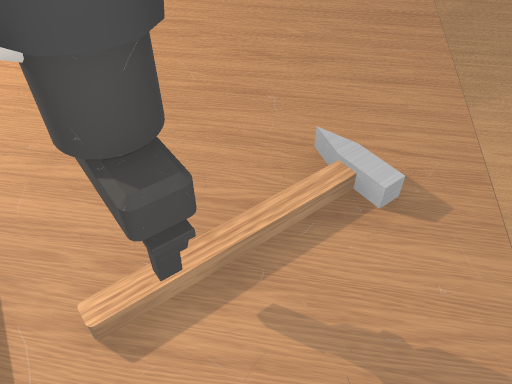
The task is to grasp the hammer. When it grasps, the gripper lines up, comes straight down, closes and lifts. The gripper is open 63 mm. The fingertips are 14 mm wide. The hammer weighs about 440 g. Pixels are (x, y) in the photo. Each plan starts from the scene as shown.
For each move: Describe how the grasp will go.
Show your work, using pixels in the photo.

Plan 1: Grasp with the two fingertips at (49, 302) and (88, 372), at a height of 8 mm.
Way in: clear.
Between the pads: nothing. They close 5 mm to the side of it.
Answer: The fingers miss it, and close on air.

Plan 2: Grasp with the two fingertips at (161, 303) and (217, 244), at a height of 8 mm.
Way in: a finger hits the hammer at (225, 238).
Answer: A finger hits the hammer on the way in.
